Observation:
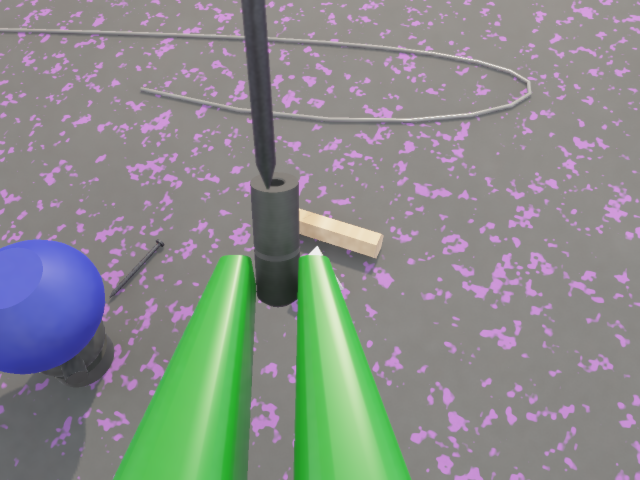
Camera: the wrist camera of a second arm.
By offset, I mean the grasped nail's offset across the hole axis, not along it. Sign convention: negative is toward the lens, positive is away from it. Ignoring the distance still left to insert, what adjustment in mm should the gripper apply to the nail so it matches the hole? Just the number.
42

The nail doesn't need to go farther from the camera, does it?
Yes, it does.

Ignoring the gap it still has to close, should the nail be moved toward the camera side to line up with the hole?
No

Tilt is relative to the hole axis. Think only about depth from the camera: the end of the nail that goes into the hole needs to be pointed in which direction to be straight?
Toward the camera

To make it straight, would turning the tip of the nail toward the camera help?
Yes

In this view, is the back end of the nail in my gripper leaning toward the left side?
Yes
